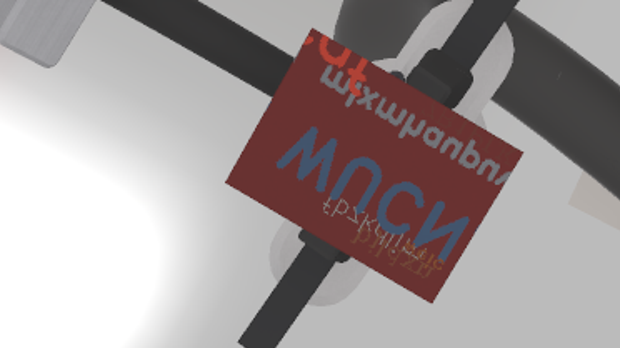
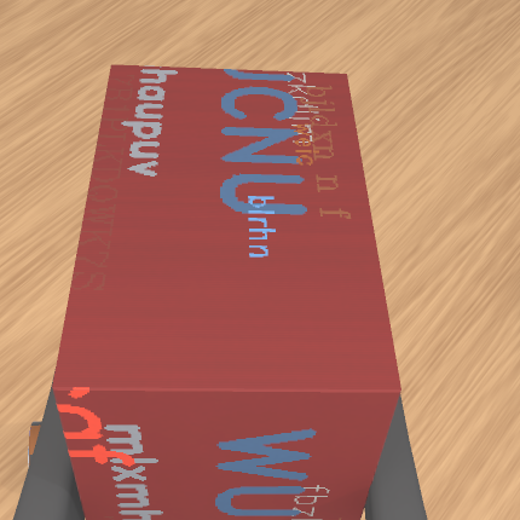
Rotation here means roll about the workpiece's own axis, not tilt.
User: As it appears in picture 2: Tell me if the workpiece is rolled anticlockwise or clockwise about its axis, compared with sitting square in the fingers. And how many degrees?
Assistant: Clockwise, 5°
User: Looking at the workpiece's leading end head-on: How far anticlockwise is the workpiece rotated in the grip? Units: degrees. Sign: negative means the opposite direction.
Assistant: +5
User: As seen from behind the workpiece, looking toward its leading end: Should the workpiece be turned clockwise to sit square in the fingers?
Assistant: No
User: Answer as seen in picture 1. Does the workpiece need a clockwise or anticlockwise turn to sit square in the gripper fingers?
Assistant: Clockwise
